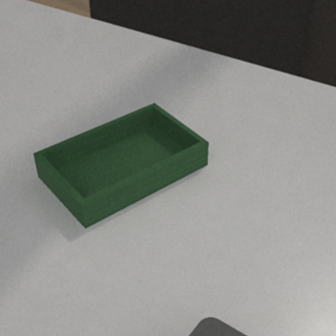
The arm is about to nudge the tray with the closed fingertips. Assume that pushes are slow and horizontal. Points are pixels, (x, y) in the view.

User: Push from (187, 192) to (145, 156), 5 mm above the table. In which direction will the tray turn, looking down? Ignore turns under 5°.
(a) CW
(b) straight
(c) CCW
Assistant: c
